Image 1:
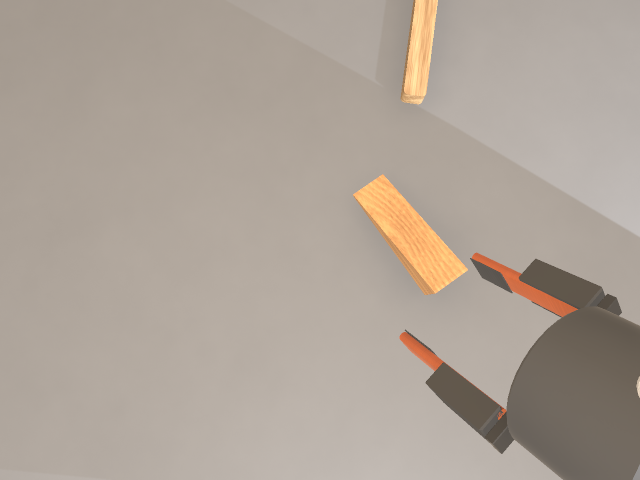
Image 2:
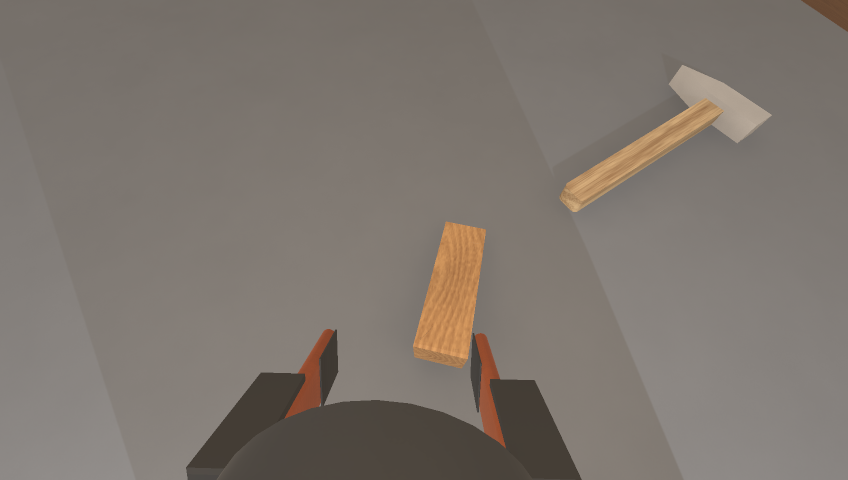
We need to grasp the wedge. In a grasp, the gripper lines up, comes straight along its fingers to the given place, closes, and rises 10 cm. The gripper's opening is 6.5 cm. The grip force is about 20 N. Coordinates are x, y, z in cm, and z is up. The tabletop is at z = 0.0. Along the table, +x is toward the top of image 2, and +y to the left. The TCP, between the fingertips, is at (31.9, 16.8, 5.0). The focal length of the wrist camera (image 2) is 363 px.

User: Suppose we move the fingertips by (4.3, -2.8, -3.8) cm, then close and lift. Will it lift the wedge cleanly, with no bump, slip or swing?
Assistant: Yes

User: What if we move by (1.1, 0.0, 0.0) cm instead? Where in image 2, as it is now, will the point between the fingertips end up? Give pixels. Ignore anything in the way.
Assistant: (404, 330)

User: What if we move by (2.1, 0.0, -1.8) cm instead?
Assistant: (406, 319)

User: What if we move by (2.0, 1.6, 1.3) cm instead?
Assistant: (370, 305)

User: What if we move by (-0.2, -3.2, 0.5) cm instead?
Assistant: (472, 354)
